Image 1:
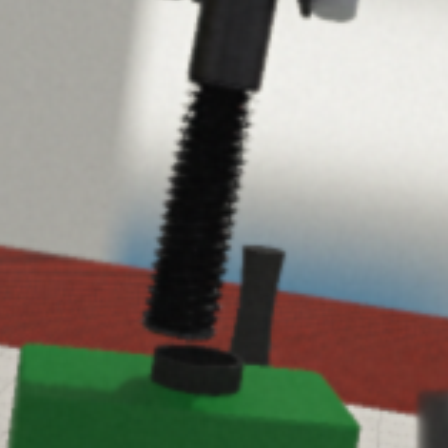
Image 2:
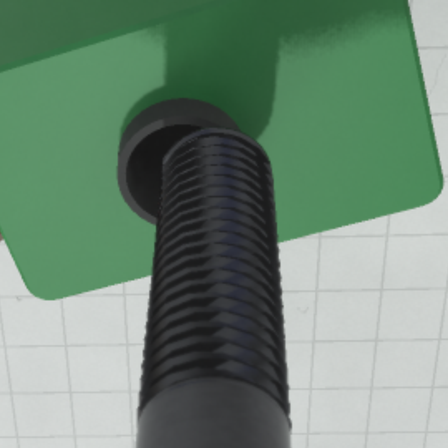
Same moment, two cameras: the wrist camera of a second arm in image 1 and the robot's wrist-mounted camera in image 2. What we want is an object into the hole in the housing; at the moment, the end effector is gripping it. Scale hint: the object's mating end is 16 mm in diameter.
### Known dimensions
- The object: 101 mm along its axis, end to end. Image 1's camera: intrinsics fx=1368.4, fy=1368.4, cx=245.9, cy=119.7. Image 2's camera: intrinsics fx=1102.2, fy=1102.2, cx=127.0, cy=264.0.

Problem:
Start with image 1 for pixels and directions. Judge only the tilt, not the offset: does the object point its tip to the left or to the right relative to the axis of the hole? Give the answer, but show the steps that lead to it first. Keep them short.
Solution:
Tip at (177, 331)
50 mm back along its center line: (221, 92)
If it were straight, that would be at (211, 91)
The difference has a component of 10.9 px to the right
At about 4.9 px/mm, that's 10.9 / 4.9 = 2.2 mm
Its back end leans asin(2.2 / 50) = 3° that way, so its tip points to the left
So: Left

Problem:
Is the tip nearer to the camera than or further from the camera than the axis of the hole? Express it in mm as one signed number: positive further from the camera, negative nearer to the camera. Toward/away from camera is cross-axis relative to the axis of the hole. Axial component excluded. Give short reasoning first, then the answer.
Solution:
Image 1: tip at (177, 331), hole at (199, 355)
Image 2: tip at (216, 174), hole at (182, 175)
Let g be the gap along the axis, d the offset away from image 1's camera, and s the offset to the right in image 1
s ≈ -5.1 mm
In image 1 it looks 4.3 mm out along the axis: 0.97 g + 0.24 d = 4.3
In image 2 it looks 0.0 mm out along the axis: 0.5 g + 0.86 d + 0.11 s = 0.0
Solving: g = 5.0 mm, d = -2.2 mm
So: -2.2

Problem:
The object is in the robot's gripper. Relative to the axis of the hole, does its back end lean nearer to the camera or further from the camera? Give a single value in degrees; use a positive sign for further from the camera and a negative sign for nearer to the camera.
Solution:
+1
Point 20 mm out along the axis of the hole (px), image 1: (212, 261)
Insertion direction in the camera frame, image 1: [-0.14, 0.99, 0.07]
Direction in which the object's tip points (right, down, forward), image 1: [-0.18, 0.98, 0.06]
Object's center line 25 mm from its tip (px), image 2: (215, 279)
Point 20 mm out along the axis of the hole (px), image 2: (184, 251)
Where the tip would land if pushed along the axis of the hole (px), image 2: (215, 156)
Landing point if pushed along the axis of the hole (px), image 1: (174, 355)

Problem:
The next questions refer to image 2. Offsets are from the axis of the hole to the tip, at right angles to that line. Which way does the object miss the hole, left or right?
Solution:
right

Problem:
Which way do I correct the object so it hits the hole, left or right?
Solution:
left

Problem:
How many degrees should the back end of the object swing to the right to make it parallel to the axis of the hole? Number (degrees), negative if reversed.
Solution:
+2
